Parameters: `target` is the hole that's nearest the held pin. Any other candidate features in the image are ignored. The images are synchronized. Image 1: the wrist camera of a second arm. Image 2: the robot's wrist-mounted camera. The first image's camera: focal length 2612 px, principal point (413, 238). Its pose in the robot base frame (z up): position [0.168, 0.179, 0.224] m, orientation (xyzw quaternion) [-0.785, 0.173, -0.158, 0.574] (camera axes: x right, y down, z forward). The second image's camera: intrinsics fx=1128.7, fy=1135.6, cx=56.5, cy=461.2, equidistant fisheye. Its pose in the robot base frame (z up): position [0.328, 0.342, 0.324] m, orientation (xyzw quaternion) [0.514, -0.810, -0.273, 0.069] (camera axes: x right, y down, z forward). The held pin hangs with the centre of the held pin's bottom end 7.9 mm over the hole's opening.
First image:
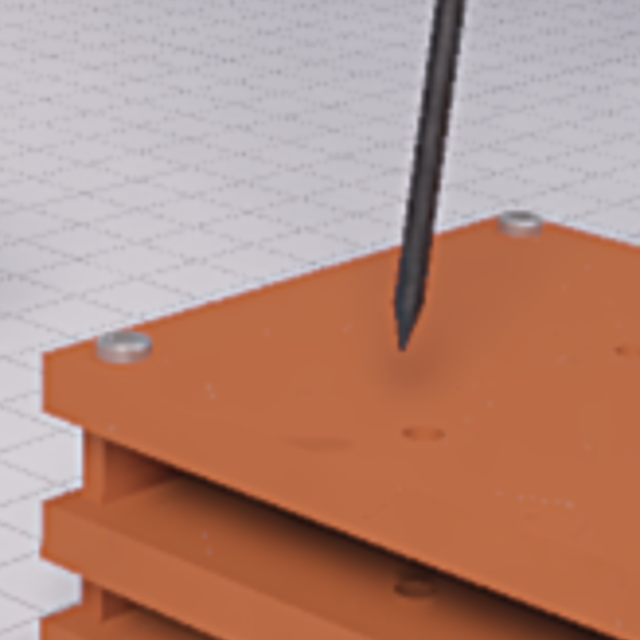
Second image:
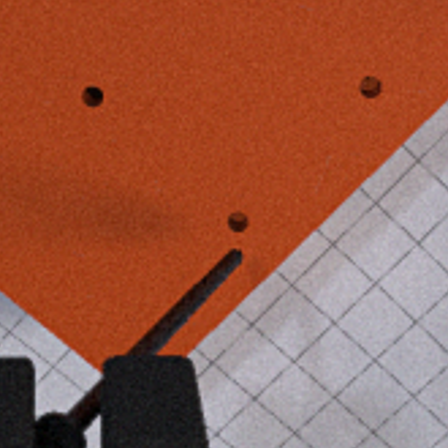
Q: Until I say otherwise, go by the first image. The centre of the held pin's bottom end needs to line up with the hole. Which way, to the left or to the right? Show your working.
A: Tip at (401, 351), hole at (423, 433)
Gap along the axis ≈ 7.9 mm
Pushed straight in, it lands at (397, 435)
Its miss has a component of 25.7 px to the left
Scale that way ≈ 11.17 px/mm
Offset = 25.7 / 11.17 = 2.3 mm
=> right
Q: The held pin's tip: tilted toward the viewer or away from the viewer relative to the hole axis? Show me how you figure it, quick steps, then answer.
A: If it were straight, the held pin would be seen about 71° from end-on
It's seen about 83° from end-on
Its back end leans 83 - 71 = 12° away from the viewer, so its tip points toward the viewer
=> toward
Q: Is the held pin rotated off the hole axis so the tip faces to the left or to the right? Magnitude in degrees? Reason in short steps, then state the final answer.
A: Tip at (401, 351)
30 mm back along its center line: (448, 14)
If it were straight, that would be at (418, 19)
The difference has a component of 30.1 px to the right
At about 11.58 px/mm, that's 30.1 / 11.58 = 2.6 mm
Its back end leans asin(2.6 / 30) = 5° that way, so its tip points to the left
=> left, 5°
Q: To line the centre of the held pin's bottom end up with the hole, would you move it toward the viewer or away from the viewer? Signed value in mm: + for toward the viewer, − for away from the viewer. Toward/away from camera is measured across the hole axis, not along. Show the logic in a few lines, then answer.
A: The first image: tip at (401, 351), hole at (423, 433)
The second image: tip at (240, 251), hole at (237, 222)
Let g be the gap along the axis, d the offset away from the first image's camera, and s the offset to the right in the first image
s ≈ -2.3 mm
In the first image it looks 7.1 mm out along the axis: 0.93 g + 0.36 d = 7.1
In the second image it looks 0.8 mm across the axis (right is positive): -1.0 d = 0.8
Solving: g = 7.9 mm, d = -0.8 mm
=> -0.8
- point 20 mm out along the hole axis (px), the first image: (434, 220)
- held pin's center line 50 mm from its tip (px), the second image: (147, 347)
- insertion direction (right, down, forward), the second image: [0.17, -0.51, 0.84]
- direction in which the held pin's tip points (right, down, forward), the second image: [0.38, -0.41, 0.83]
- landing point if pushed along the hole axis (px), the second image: (241, 235)
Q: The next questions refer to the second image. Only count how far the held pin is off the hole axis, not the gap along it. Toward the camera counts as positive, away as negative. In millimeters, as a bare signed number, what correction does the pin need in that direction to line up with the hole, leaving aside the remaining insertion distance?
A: 2.3
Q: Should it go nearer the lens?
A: Yes
